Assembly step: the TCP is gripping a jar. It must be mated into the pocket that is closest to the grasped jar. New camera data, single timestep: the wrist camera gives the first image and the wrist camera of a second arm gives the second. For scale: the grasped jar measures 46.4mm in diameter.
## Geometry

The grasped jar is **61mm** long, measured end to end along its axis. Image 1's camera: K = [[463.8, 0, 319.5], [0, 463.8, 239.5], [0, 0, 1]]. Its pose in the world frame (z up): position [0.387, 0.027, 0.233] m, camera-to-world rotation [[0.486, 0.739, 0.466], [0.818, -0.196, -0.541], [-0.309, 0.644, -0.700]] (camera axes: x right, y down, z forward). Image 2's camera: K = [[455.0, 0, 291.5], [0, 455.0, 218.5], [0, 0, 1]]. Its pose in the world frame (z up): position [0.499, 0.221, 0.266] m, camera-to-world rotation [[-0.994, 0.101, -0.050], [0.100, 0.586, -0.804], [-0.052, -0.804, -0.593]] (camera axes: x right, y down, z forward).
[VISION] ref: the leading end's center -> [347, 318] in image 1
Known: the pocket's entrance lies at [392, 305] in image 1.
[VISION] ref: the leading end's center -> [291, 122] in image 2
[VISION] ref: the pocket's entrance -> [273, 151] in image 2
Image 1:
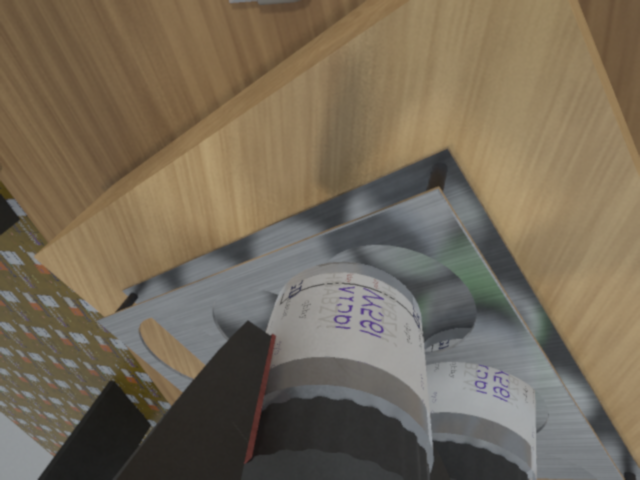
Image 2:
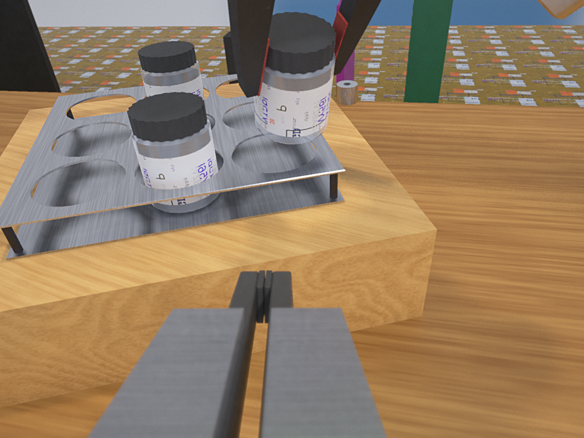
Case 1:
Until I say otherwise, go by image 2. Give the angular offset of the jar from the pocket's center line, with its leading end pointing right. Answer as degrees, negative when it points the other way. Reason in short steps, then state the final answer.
Leading end at [291, 122]
50 mm back along its center line: [294, 50]
If it were straight, that would be at [286, 41]
The difference has a component of 7.0 px right
At about 1.76 px/mm, that's 7.0 / 1.76 = 4.0 mm
Its rear end leans asin(4.0 / 50) = 5° that way, so its leading end points left
Answer: -5
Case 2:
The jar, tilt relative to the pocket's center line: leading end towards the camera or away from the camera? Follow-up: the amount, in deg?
14° away
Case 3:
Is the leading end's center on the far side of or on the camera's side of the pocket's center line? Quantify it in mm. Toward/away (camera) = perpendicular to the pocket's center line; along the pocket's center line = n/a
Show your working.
Image 2: leading end at [291, 122], pocket at [273, 151]
Image 1: leading end at [347, 318], pocket at [392, 305]
Let g be the gap along the axis, d the offset away from image 2's camera, and s the offset to the right in image 2
s ≈ 12.4 mm
In image 2 it looks 17.4 mm out along the axis: 0.89 g + 0.46 d - 0.01 s = 17.4
In image 1 it looks -12.7 mm across the axis (right is positive): -0.85 d - 0.52 s = -12.7
Solving: g = 15.9 mm, d = 7.4 mm
Answer: 7.4 mm to the far side
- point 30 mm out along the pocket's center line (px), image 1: [372, 379]
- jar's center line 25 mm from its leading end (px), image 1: [340, 379]
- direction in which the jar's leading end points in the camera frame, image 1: [0.13, -0.52, 0.84]
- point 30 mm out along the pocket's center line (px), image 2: [270, 107]
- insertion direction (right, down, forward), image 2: [0.05, 0.80, 0.59]
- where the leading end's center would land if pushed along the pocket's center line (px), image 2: [292, 144]
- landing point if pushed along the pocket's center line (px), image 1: [359, 282]
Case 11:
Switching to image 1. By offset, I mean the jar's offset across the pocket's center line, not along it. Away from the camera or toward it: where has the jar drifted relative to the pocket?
Toward it
